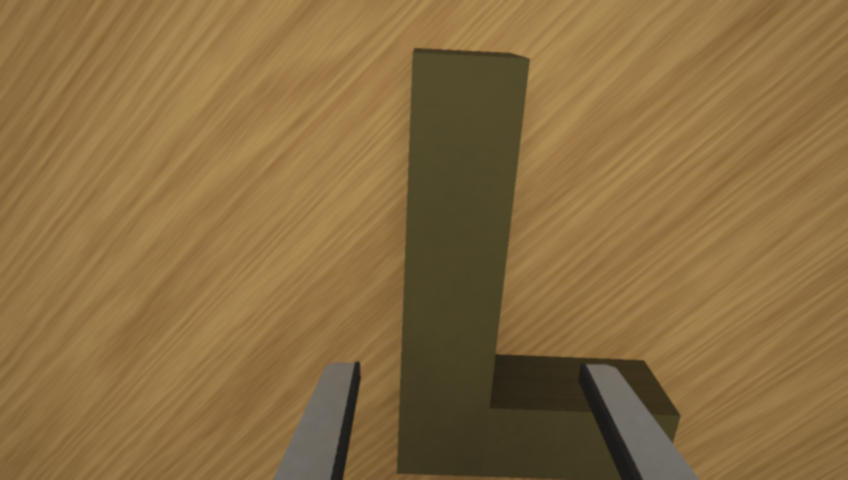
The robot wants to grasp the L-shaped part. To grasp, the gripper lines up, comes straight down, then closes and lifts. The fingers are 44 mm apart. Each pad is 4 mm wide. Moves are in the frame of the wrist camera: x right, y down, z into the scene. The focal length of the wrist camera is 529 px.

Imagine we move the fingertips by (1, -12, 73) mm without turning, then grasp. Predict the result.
It's held firmly, and lifts cleanly.
